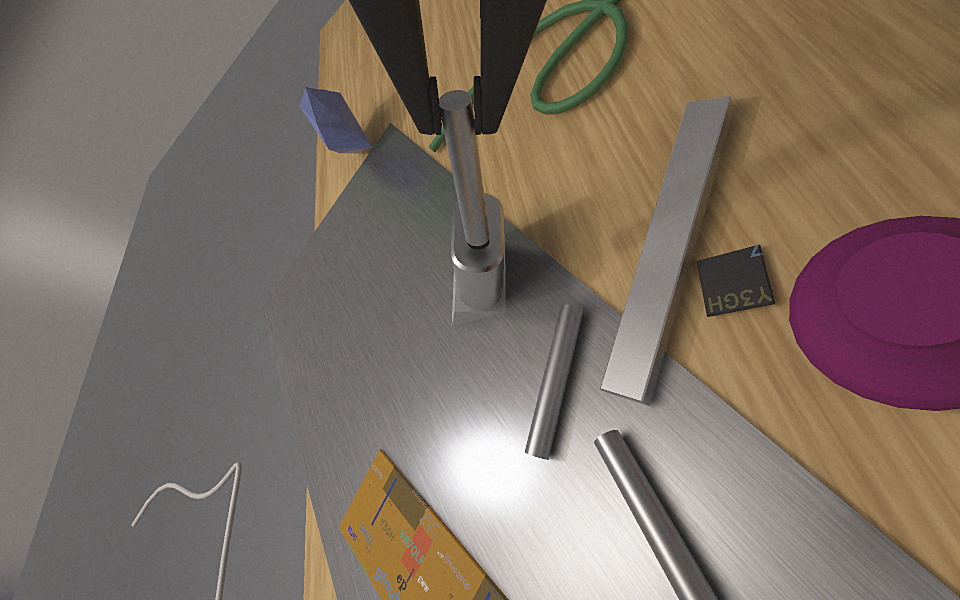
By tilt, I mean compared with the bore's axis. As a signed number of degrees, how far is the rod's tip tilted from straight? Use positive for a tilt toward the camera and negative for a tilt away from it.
+8°
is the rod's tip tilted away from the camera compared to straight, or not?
no
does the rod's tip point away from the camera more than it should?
no
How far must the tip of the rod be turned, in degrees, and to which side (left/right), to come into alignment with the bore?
4 degrees, left
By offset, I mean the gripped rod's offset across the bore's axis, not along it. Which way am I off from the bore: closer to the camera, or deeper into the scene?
Closer to the camera.
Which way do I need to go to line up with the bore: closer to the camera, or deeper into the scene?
Deeper into the scene.
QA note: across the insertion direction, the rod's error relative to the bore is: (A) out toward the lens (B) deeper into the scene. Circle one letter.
A
